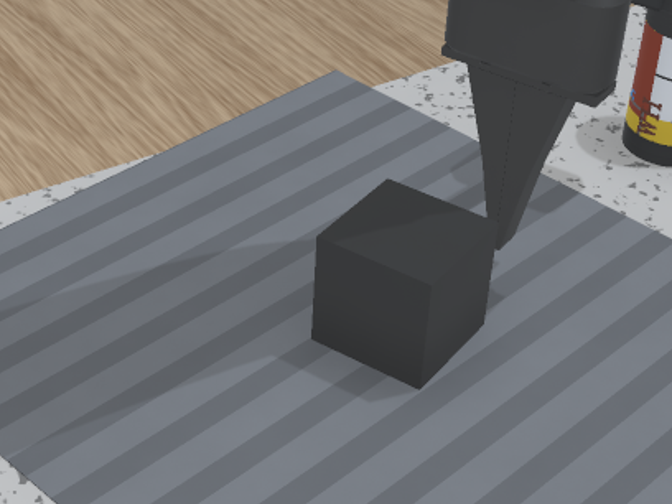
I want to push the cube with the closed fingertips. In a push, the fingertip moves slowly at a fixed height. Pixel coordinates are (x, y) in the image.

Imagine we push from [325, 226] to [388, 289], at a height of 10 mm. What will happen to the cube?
It slides, and turns clockwise by about 10° (seen from above).
